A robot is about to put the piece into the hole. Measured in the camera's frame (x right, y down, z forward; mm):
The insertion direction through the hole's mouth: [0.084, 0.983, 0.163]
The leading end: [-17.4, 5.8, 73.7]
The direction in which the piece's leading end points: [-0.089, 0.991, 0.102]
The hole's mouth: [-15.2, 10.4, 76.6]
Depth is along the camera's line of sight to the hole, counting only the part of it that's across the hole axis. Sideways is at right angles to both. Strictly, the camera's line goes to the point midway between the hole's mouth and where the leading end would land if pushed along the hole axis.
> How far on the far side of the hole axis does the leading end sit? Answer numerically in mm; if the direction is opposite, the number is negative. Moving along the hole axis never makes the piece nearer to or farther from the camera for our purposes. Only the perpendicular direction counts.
-1.6
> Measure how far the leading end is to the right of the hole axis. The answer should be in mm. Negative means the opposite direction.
-2.3
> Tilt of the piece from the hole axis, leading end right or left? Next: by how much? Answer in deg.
10 deg left
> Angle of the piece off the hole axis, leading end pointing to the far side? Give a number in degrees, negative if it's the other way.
-1
